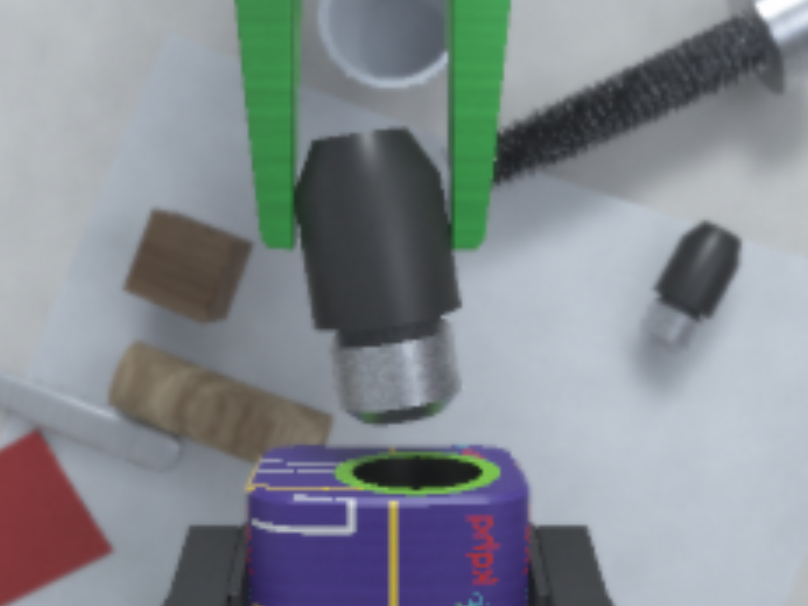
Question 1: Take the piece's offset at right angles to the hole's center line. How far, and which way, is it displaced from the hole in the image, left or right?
2.0 mm left

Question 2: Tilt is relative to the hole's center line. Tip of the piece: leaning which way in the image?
Right

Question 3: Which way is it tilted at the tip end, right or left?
right
